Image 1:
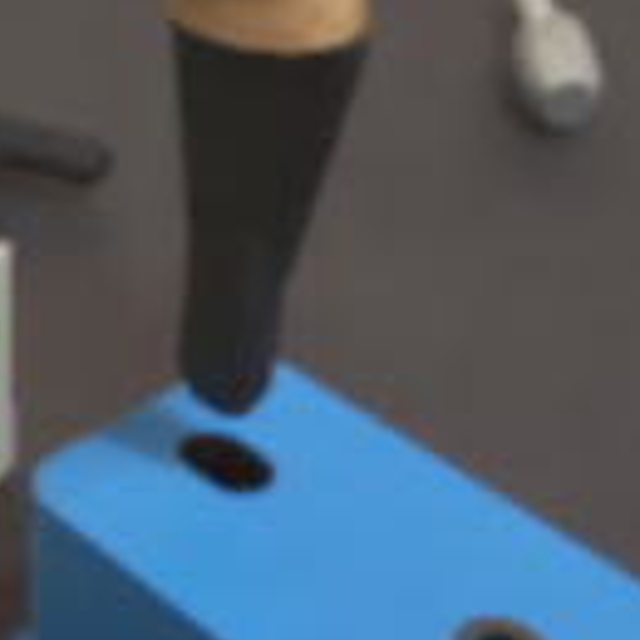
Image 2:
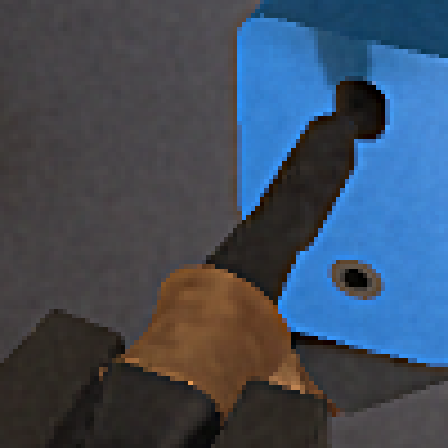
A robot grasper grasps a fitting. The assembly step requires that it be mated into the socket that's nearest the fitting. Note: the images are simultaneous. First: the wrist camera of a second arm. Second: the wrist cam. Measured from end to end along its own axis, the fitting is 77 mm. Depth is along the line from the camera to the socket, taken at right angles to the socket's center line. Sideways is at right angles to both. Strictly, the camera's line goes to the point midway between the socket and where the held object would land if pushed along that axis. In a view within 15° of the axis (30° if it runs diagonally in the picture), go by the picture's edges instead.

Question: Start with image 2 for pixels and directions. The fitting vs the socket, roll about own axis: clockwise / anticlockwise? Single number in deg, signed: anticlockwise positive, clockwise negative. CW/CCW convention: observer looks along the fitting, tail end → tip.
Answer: 0.0
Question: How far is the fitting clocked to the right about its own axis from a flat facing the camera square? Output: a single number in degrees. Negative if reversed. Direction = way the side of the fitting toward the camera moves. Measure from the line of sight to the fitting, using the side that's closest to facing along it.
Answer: -21.6
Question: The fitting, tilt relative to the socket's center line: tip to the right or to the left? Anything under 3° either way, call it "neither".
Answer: neither
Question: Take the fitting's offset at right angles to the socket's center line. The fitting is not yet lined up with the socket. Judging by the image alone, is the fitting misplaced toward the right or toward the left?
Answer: Toward the left
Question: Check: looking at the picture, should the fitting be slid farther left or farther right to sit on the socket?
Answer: Farther right
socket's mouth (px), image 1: (225, 461)
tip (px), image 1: (221, 397)
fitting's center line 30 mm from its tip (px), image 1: (253, 106)
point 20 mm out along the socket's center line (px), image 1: (246, 289)
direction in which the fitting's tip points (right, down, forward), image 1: [0.01, 0.75, 0.66]
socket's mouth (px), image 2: (360, 110)
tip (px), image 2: (338, 133)
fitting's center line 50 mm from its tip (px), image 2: (181, 393)
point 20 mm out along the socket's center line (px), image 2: (311, 194)
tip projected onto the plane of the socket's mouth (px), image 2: (356, 103)
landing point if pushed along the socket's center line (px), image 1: (215, 459)
